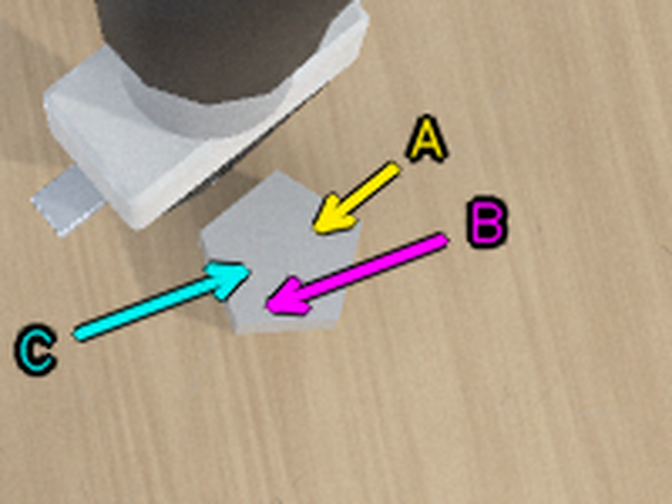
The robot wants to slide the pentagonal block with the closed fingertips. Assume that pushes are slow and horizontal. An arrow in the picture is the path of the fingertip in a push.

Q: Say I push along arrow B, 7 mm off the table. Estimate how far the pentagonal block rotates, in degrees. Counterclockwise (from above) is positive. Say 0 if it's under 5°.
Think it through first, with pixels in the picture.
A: The push goes from (441, 240) to (273, 305).
In the picture, it goes mostly left.
The center of mass is at (281, 259).
The push's line passes below the center of mass.
Pushing left, below the center of mass, turns it clockwise.
Answer: -36
